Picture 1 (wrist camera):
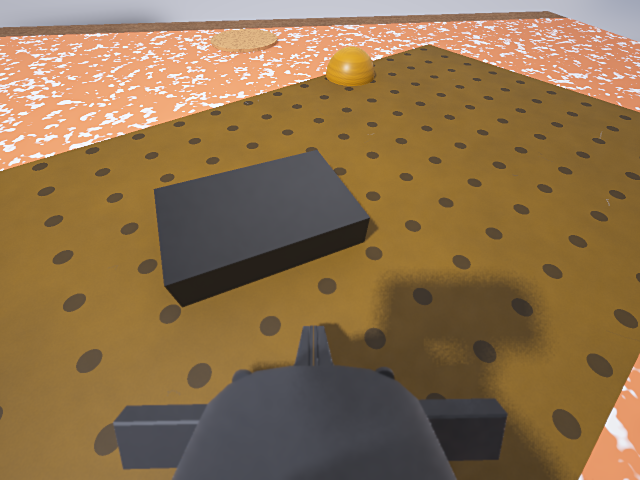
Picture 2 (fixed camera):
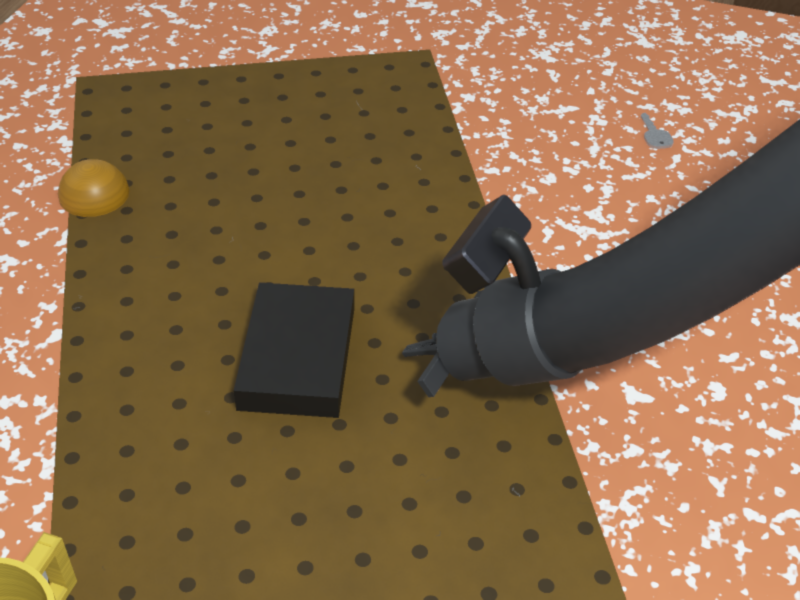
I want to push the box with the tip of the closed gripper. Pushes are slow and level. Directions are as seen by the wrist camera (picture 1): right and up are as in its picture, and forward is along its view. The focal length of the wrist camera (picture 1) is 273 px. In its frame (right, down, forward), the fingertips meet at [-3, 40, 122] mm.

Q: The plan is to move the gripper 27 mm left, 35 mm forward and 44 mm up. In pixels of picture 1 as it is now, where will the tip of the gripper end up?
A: [267, 232]

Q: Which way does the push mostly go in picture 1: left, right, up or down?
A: up

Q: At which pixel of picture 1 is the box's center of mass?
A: [260, 216]

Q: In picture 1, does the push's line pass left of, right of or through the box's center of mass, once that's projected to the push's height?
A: Through it

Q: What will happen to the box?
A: It slides along with almost no turn.

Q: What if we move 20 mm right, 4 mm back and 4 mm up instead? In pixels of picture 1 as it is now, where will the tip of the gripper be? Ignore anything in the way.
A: [360, 323]

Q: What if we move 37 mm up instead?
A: [313, 246]

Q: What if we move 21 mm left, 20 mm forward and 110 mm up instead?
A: [273, 104]
